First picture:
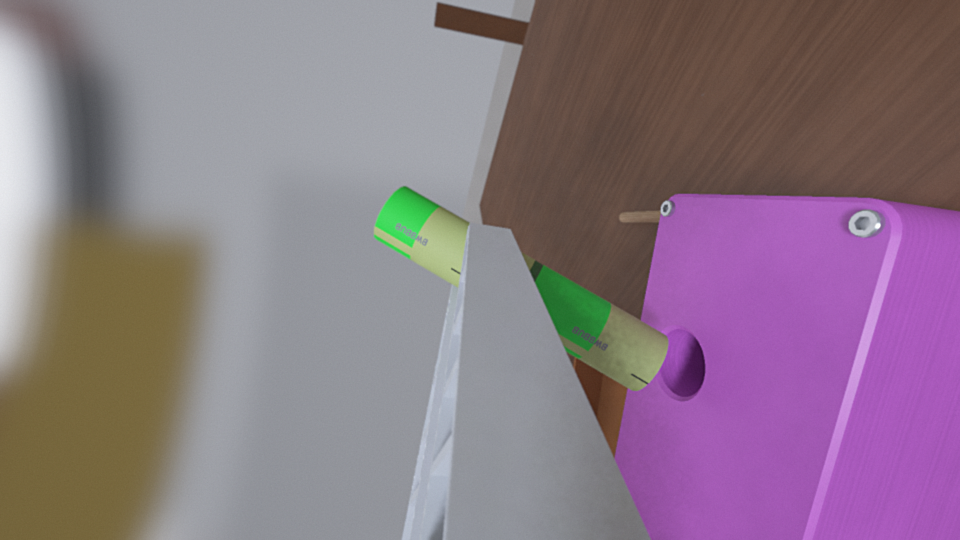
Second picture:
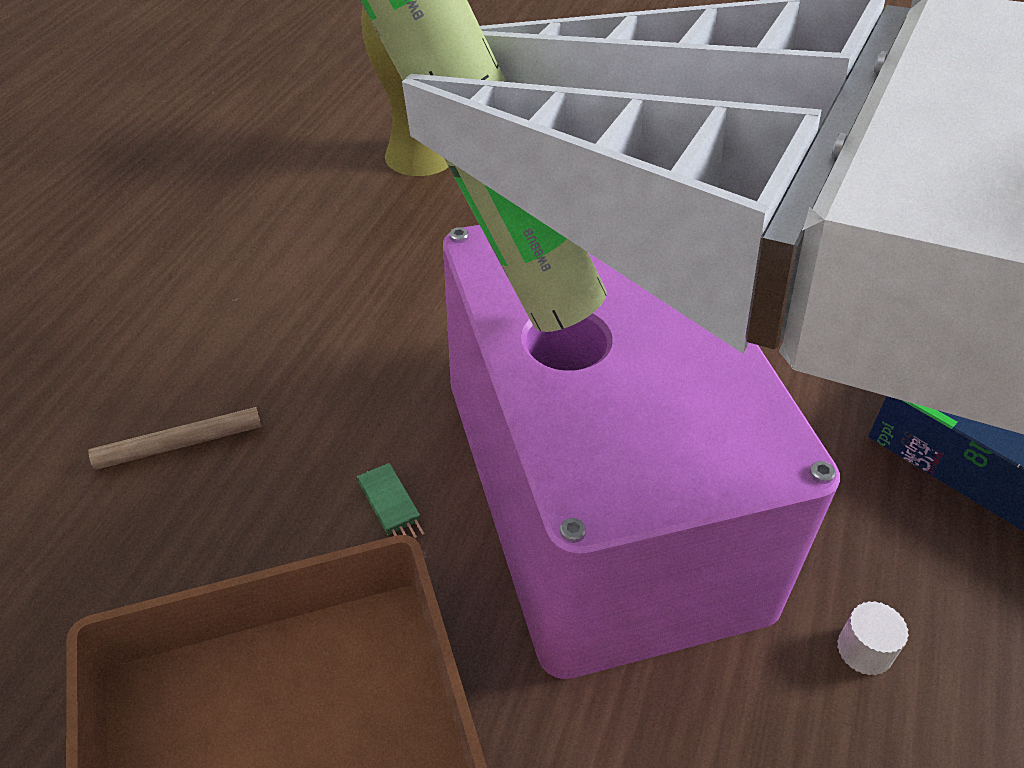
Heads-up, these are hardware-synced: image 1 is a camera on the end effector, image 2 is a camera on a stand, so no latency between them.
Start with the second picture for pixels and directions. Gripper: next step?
Tilt the held shaft's rear end 28° to the right and 15° nearer to the camera, pivoting on its leading end. Then guide it straight in.
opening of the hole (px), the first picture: (676, 362)
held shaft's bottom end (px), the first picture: (647, 362)
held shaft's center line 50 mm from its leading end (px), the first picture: (516, 285)
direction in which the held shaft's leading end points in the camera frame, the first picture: [0.86, 0.50, -0.08]
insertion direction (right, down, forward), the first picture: [0.97, 0.07, 0.23]
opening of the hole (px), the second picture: (566, 337)
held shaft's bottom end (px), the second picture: (569, 307)
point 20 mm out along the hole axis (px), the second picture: (570, 282)
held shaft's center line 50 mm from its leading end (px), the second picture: (484, 138)
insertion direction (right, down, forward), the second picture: [-0.01, 0.68, 0.73]
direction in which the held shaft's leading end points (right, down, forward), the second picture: [0.44, 0.78, 0.44]
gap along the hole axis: 0.0111 m
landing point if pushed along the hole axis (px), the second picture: (567, 337)
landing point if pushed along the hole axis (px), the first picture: (676, 362)

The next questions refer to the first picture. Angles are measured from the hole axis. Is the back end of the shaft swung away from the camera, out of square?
Yes

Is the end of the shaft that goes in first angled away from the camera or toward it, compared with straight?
toward
